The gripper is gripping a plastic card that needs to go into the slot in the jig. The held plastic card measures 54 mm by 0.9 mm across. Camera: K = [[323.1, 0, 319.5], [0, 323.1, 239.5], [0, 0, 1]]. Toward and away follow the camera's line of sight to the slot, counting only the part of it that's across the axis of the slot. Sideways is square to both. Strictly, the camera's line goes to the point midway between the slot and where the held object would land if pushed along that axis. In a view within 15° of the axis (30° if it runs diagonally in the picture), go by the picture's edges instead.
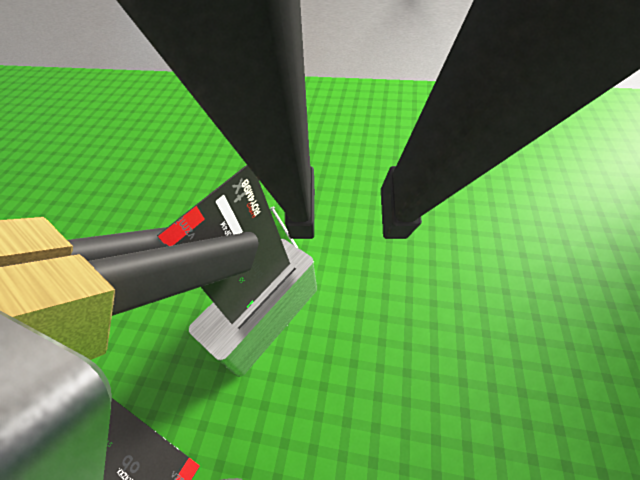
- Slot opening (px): (268, 296)
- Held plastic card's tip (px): (262, 292)
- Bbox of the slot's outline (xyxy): [238, 267, 295, 329]
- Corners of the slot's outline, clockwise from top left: (293, 267), (295, 269), (239, 329), (238, 327)
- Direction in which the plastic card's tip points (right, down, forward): [0.14, 0.62, 0.77]
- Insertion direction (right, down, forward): [0.06, 0.58, 0.81]
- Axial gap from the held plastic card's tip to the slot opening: 7.0 mm
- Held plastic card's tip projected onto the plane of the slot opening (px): (264, 297)
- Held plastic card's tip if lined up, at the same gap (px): (266, 292)
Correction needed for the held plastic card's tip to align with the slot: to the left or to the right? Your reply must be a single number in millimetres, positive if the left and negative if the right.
-2.3
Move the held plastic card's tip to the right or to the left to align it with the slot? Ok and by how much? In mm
2.3 mm right
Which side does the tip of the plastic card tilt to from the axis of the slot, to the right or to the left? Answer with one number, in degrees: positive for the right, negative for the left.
3
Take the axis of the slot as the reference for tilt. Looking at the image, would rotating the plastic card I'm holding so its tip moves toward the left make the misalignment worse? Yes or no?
No
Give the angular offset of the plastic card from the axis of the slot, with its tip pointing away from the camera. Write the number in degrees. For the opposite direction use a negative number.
-5
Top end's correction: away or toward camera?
toward
